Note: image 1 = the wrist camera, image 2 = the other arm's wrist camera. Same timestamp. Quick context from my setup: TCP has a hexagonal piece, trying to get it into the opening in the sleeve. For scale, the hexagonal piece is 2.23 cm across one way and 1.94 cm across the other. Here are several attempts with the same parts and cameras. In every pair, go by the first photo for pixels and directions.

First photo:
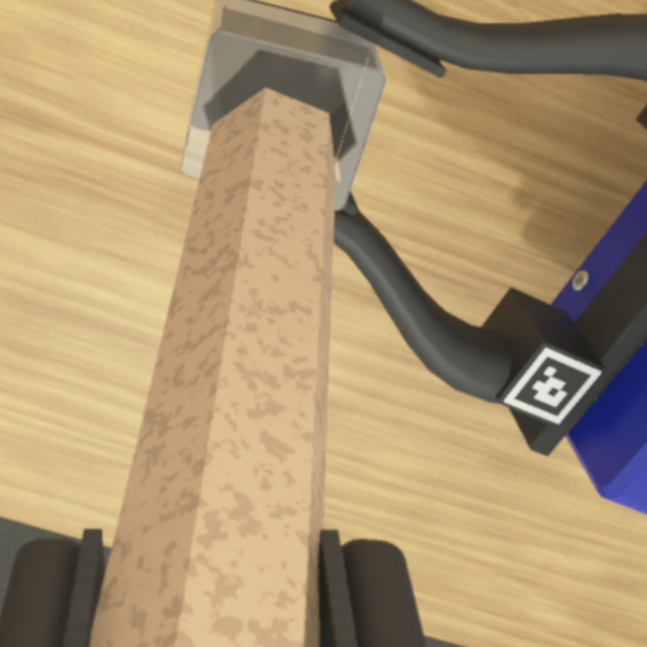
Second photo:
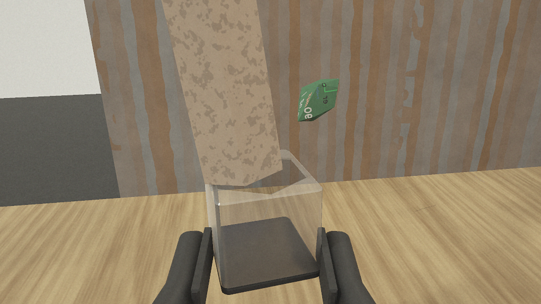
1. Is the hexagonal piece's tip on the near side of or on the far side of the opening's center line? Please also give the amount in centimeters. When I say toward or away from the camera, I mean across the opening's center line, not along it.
0.4 cm to the far side

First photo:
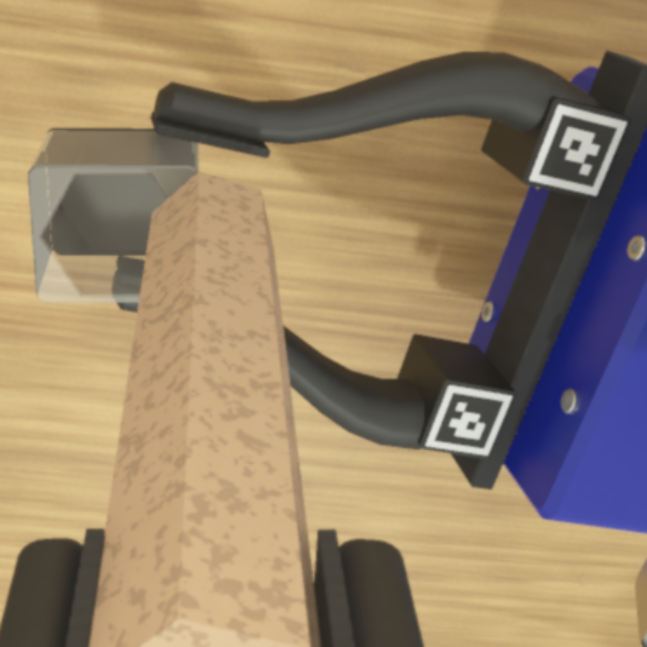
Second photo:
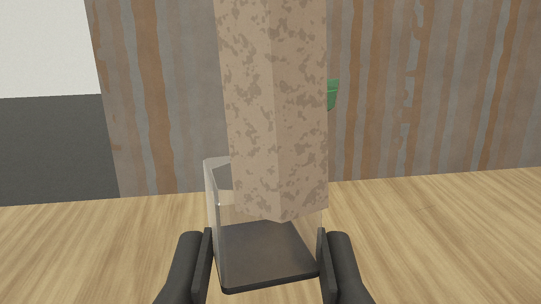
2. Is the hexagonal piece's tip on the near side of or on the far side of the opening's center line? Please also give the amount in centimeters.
0.3 cm to the near side

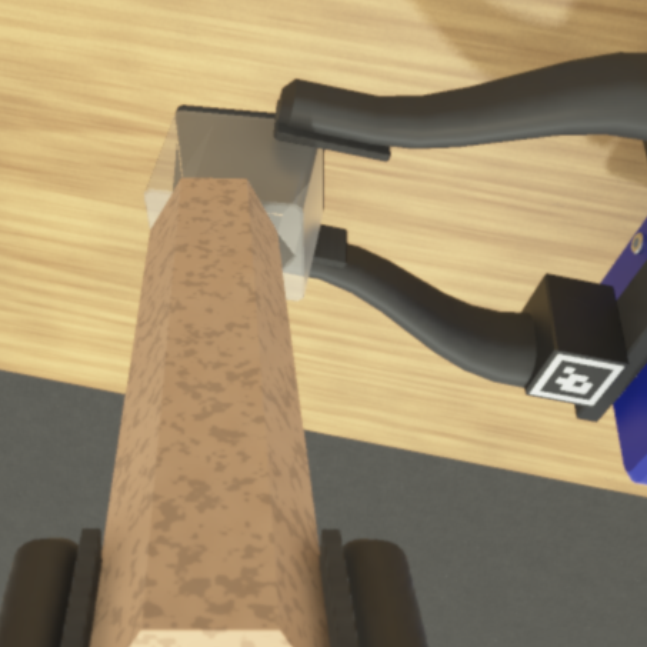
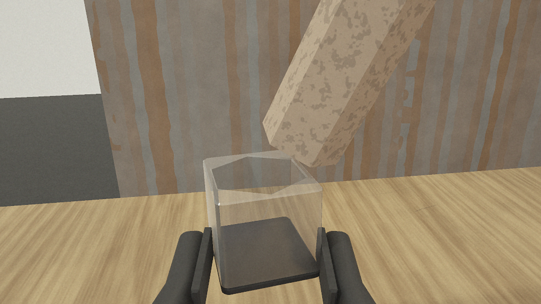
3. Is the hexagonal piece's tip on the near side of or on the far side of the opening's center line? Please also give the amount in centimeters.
1.1 cm to the near side

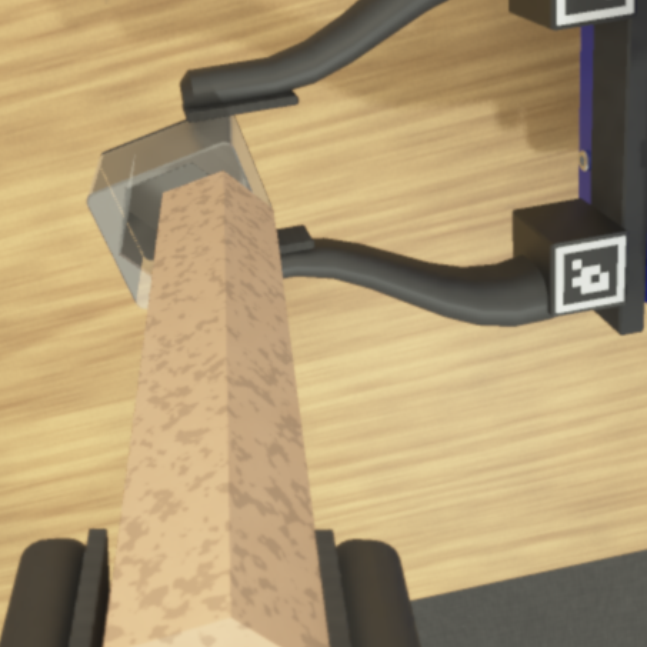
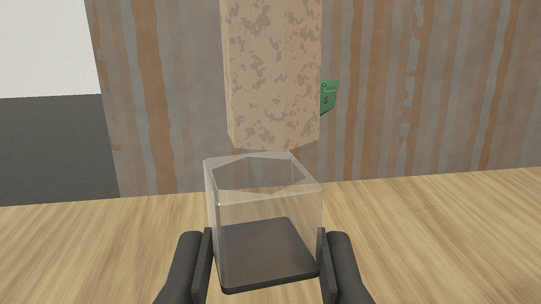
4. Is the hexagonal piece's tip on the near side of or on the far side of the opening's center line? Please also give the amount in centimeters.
0.5 cm to the near side
